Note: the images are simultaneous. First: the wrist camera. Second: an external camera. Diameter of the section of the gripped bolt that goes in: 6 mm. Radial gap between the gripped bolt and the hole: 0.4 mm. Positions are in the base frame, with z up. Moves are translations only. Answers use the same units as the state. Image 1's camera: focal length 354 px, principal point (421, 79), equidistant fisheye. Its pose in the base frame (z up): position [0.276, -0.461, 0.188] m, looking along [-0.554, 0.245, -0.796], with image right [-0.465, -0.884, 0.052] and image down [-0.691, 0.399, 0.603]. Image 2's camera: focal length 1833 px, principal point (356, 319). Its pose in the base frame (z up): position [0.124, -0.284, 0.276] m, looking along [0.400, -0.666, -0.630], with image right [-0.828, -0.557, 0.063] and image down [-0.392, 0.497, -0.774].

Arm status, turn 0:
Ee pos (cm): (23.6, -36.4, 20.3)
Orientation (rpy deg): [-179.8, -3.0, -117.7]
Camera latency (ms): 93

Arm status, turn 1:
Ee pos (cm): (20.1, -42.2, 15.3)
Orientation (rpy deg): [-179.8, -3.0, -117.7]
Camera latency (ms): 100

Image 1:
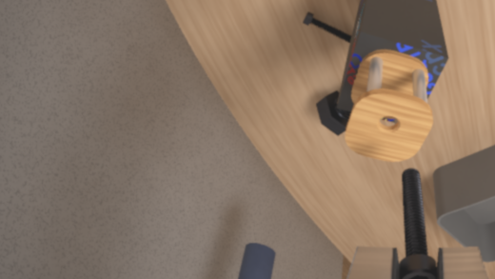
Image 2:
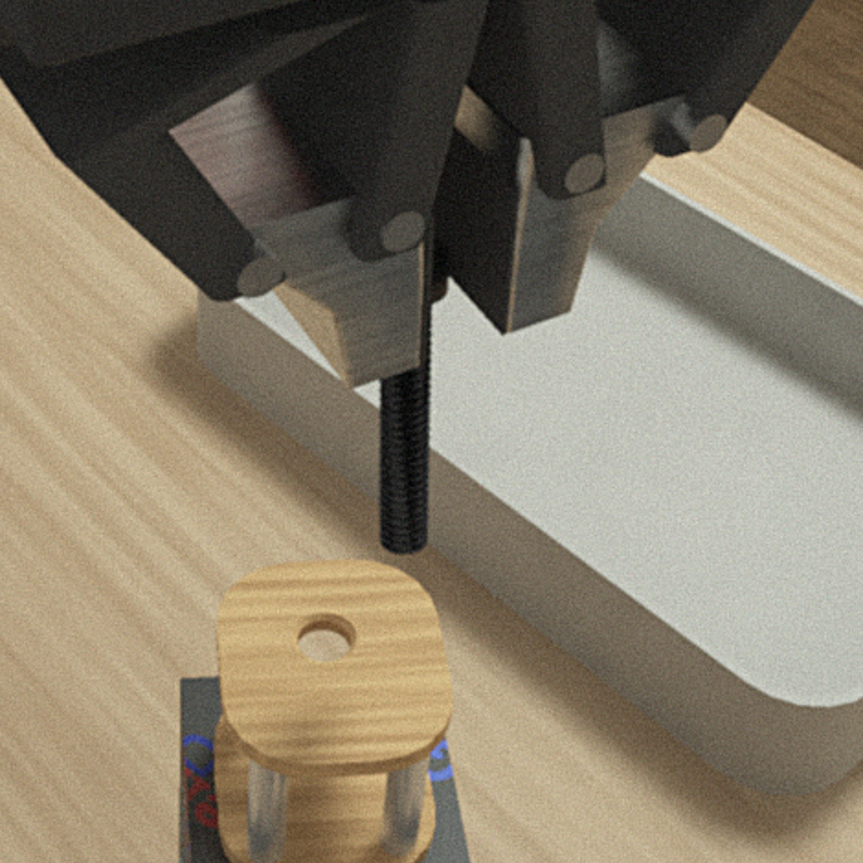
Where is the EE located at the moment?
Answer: (20.1, -42.2, 15.3)
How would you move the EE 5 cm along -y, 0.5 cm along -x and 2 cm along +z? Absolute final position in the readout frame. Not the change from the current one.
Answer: (19.6, -47.2, 17.3)
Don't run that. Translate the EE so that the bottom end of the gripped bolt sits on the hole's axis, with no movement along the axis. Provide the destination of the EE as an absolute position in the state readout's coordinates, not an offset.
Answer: (20.8, -41.8, 15.3)
